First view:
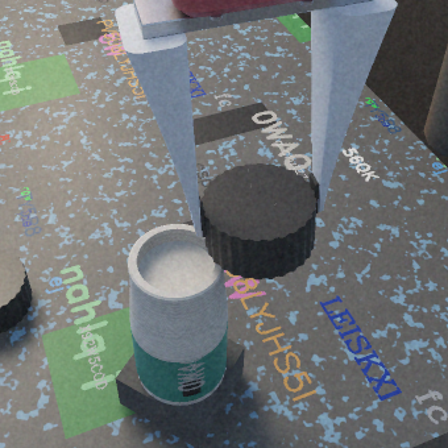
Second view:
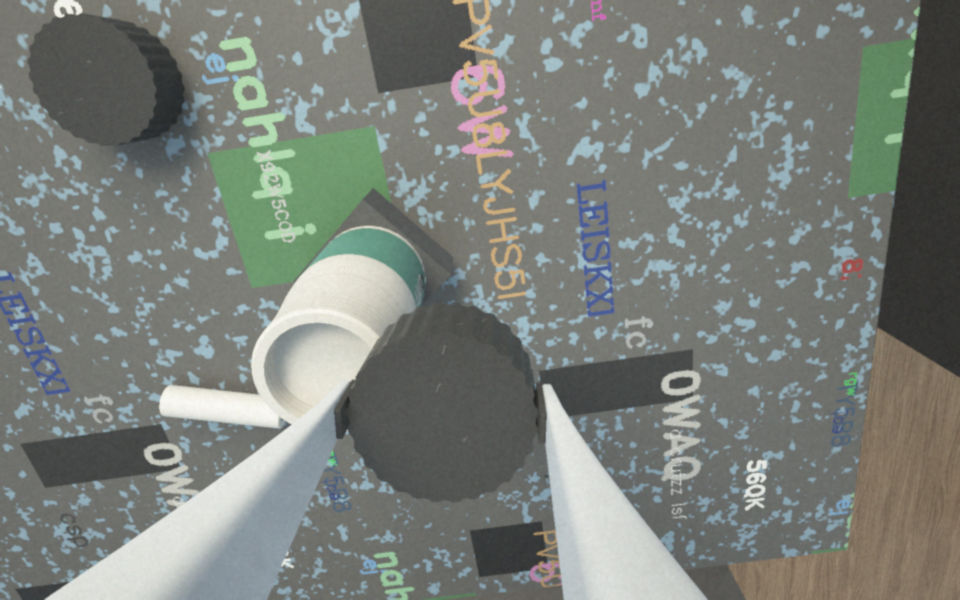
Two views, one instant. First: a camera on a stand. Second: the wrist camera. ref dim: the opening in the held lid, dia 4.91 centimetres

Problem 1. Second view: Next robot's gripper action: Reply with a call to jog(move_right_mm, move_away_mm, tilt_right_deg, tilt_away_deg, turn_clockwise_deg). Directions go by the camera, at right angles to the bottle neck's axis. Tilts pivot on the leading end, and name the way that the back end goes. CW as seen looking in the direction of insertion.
jog(-40.2, 13.0, 4, 4, 0)
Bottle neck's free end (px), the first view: (176, 259)
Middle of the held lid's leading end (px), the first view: (259, 237)
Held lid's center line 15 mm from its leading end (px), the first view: (258, 215)
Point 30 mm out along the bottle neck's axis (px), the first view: (174, 217)
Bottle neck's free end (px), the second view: (323, 375)
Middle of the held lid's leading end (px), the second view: (450, 381)
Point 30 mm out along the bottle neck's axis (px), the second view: (296, 429)
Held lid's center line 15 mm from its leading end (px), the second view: (445, 403)
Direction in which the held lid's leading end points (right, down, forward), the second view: [0.04, -0.30, 0.95]
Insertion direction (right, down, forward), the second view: [-0.01, -0.38, 0.93]
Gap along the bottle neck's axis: 5 mm
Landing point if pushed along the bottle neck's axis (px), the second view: (450, 374)
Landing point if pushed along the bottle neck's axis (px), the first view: (258, 243)

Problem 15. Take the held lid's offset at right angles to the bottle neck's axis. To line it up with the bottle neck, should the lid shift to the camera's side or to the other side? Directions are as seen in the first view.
the camera's side

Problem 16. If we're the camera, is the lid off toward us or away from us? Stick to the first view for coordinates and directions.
away from us
